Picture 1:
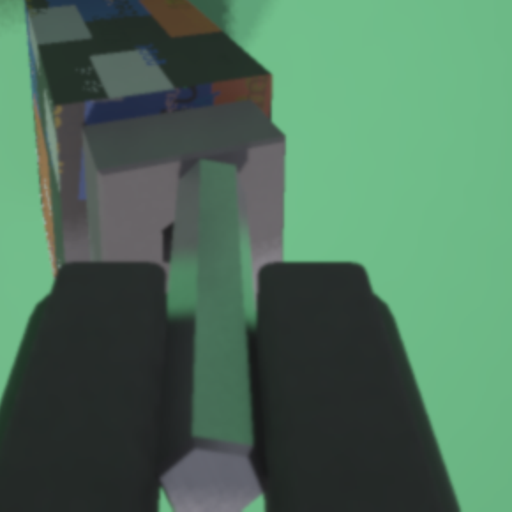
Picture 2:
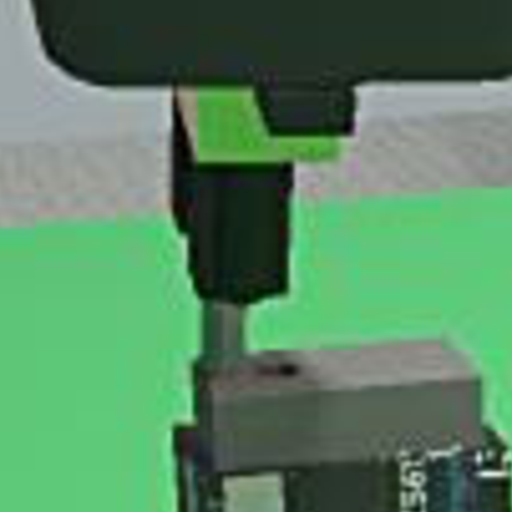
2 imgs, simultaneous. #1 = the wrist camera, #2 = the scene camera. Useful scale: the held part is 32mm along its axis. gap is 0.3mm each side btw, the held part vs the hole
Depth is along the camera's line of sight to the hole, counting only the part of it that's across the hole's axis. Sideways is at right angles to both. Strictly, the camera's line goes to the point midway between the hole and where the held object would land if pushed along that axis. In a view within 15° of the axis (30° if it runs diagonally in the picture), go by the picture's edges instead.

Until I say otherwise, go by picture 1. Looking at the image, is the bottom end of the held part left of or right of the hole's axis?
Right
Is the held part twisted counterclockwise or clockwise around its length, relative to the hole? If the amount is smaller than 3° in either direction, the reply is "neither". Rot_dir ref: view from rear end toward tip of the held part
Counterclockwise
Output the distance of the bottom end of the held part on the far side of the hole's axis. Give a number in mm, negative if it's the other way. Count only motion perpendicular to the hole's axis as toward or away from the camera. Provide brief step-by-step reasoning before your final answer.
Picture 1: tip at (211, 185), hole at (192, 239)
Picture 2: tip at (222, 363), hole at (273, 370)
Let g be the gap along the axis, d the offset away from picture 1's camera, and s the offset to the right in picture 1
s ≈ 4.6 mm
In picture 1 it looks -3.7 mm out along the axis: 0.63 g + 0.77 d - 0.04 s = -3.7
In picture 2 it looks 1.3 mm out along the axis: 0.96 g + 0.15 d + 0.23 s = 1.3
Solving: g = 1.1 mm, d = -5.5 mm
=> -5.5
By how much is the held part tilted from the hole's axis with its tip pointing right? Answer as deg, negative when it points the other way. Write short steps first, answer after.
Tip at (211, 185)
30 mm back along its center line: (211, 460)
If it were straight, that would be at (362, 421)
The difference has a component of 151.8 px left
At about 15.92 px/mm, that's 151.8 / 15.92 = 9.5 mm
Its rear end leans asin(9.5 / 30) = 18° that way, so its tip points right
=> 18
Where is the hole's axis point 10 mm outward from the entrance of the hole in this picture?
(224, 300)
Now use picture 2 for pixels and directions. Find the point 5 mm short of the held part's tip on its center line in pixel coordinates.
(223, 333)
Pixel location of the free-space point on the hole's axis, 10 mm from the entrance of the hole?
(269, 301)
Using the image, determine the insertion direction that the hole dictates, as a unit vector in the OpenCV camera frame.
[0.01, 0.90, 0.43]
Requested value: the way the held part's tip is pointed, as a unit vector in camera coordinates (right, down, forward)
[-0.12, 0.72, 0.69]
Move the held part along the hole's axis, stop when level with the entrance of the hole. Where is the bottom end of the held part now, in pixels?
(223, 371)
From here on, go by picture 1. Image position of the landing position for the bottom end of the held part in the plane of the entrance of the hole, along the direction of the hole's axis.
(208, 180)
